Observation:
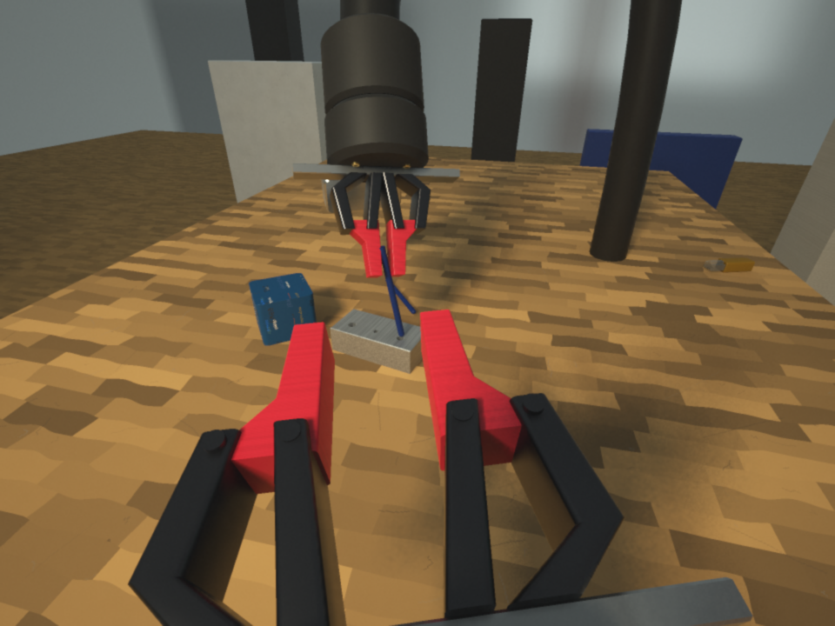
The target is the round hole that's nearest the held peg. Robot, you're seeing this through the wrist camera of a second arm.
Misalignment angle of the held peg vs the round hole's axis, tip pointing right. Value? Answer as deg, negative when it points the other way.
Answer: +10.8

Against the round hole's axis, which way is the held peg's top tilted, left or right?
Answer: left

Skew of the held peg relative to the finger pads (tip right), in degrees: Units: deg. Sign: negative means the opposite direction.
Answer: +13.9

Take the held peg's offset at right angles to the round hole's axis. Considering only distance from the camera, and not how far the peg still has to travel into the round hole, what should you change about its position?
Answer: Move it closer to the camera

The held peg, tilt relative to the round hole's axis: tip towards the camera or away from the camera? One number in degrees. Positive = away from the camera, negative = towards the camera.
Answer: -4.4

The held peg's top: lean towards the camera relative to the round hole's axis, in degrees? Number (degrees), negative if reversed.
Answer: -4.4

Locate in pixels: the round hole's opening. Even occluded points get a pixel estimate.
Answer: (400, 338)

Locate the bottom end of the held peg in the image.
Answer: (401, 336)

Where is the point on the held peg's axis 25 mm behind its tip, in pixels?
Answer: (395, 306)

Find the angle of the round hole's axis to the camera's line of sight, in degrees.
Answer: 55.5°

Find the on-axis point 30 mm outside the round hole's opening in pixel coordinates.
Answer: (399, 302)

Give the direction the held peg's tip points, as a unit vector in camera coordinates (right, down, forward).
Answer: [0.18, 0.88, 0.45]

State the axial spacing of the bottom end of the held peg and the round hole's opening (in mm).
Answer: 0.2 mm

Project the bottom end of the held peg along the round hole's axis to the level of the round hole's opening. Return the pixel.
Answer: (401, 336)
